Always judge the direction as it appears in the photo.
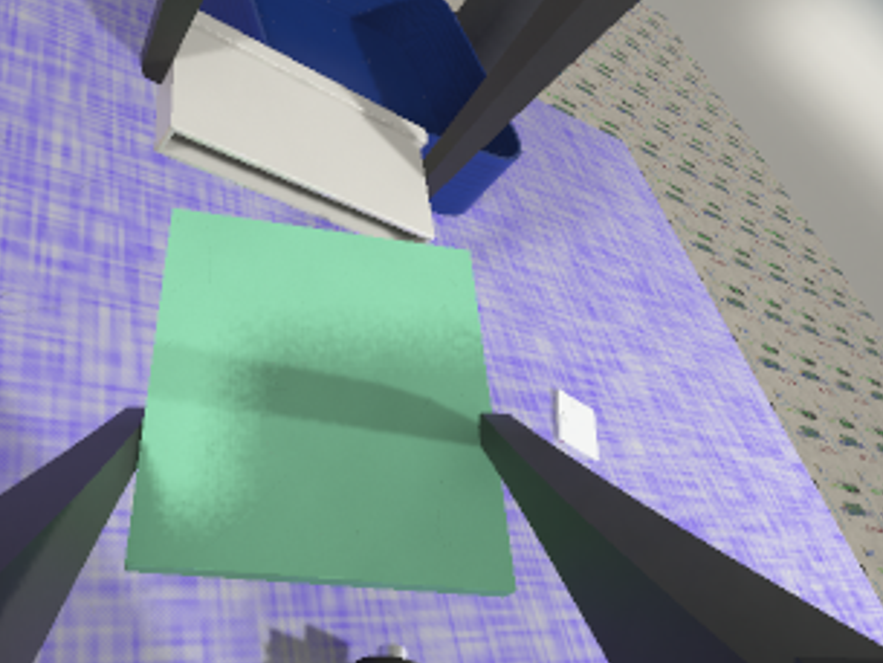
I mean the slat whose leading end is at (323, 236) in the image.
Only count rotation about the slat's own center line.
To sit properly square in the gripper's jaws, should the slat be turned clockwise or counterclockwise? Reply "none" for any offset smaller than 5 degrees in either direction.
Counterclockwise

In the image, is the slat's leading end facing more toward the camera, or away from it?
Away
